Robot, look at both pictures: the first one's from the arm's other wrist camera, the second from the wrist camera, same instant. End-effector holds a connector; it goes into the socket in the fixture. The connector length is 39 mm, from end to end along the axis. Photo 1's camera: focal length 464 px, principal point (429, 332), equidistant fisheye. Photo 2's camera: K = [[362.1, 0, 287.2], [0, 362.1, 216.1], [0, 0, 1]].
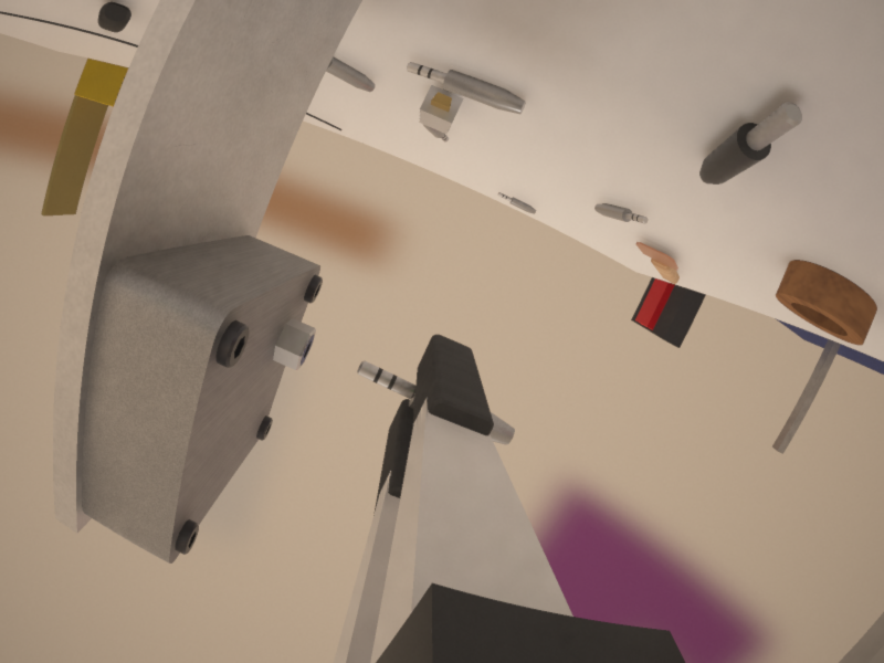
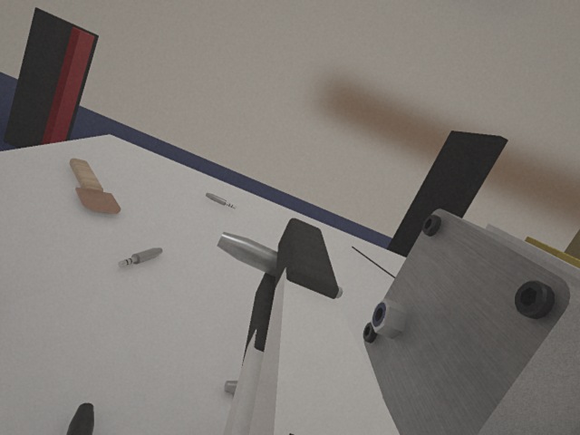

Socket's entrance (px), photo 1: (307, 349)
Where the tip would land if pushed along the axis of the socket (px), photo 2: (376, 308)
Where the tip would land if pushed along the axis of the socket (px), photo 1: (311, 345)
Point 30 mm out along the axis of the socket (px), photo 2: (285, 276)
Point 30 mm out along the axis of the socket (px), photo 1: (432, 403)
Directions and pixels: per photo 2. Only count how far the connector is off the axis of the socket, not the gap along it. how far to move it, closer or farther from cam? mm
closer, 3 mm
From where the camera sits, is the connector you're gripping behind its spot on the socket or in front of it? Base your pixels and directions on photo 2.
Behind
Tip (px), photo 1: (359, 366)
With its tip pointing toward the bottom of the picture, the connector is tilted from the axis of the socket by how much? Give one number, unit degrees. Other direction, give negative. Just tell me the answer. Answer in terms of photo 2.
2
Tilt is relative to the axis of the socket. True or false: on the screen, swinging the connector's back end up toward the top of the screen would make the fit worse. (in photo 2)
True
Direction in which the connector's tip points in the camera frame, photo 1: [-0.89, -0.44, -0.10]
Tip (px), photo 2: (340, 293)
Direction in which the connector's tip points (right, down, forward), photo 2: [0.89, 0.43, 0.13]
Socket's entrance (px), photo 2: (379, 314)
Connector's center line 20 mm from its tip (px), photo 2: (280, 266)
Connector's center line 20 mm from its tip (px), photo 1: (438, 403)
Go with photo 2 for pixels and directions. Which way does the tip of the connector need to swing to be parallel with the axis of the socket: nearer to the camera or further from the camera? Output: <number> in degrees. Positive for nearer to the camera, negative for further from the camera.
1
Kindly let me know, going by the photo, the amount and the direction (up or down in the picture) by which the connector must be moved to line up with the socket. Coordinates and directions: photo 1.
Down, 1 mm
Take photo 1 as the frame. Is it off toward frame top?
Yes
